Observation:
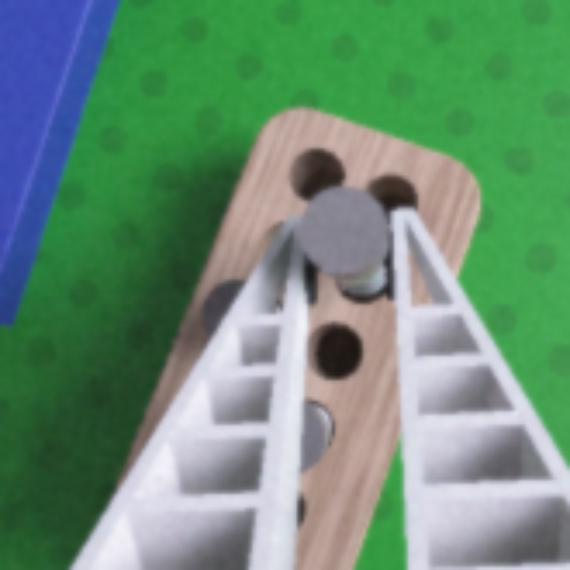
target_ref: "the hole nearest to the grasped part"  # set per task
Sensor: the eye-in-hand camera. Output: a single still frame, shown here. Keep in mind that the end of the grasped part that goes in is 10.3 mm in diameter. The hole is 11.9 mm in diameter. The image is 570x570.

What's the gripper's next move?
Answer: It's lined up and straight, so slide it straight in.

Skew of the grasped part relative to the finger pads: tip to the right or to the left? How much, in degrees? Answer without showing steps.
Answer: 0°
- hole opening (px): [362, 275]
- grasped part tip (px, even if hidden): [361, 269]
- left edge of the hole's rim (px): [334, 275]
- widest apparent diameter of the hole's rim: 57 px
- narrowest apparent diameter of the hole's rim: 57 px
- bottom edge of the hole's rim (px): [362, 304]
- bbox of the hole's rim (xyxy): [334, 247, 391, 304]
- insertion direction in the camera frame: [0.05, 0.18, 0.98]
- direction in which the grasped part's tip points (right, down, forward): [0.07, 0.18, 0.98]

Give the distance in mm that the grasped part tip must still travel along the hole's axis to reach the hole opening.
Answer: Hard to tell when looking along the axis: roughly 8 to 28 mm. A look from the side would settle it.
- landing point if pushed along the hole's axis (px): [364, 277]
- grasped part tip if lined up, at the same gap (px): [360, 268]
